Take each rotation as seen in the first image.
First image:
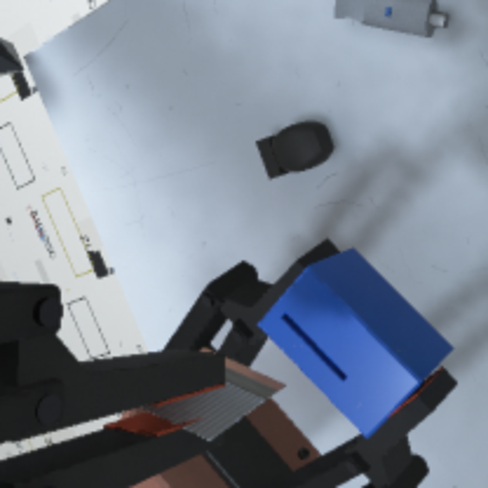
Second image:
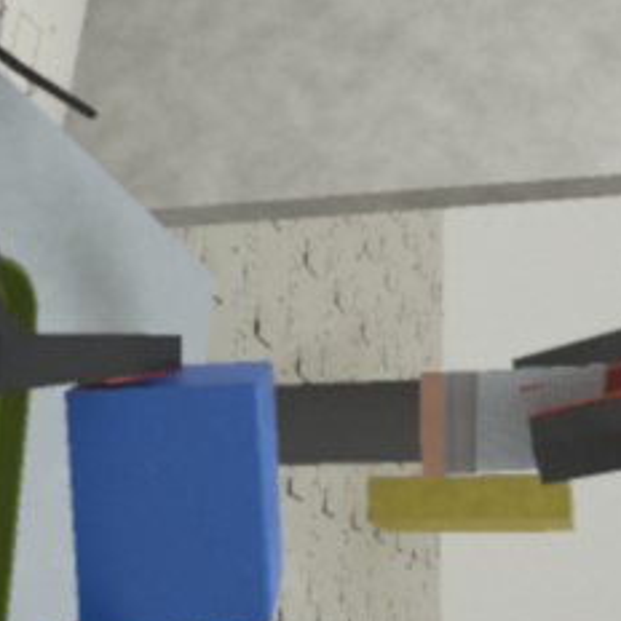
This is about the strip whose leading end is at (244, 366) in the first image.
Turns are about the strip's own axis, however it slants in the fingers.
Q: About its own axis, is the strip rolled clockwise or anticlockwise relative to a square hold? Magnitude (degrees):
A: Clockwise, 20 degrees
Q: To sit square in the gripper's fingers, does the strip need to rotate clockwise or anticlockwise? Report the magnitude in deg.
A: Anticlockwise, 20 degrees
